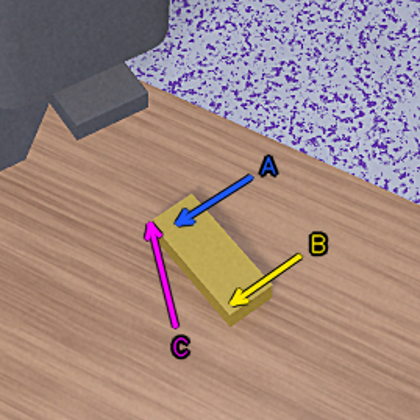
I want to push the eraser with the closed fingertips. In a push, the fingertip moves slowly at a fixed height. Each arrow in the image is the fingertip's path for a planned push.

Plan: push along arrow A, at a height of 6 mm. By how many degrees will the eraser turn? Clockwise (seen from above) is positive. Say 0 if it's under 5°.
-28
